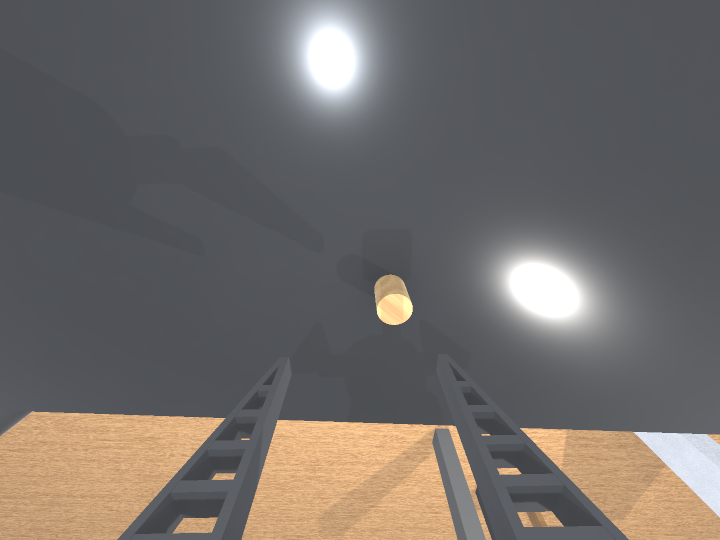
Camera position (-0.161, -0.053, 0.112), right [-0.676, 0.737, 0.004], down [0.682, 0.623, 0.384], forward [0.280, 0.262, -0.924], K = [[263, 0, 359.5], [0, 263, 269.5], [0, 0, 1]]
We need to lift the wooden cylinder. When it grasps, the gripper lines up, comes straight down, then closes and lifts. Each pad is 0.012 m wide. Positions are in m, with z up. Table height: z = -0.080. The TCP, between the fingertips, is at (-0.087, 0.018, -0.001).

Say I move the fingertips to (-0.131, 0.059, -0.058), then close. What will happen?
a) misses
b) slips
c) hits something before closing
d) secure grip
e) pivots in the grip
c

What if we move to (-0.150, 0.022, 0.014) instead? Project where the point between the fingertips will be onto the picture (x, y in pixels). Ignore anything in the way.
(469, 308)

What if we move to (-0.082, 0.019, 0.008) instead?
(357, 383)

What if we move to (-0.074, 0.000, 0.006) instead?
(319, 370)

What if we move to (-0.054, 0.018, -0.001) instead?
(325, 397)

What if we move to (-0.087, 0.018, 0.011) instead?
(363, 380)

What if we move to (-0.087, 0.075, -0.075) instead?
(410, 337)

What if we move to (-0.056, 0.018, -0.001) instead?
(327, 395)

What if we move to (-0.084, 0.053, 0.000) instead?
(404, 399)
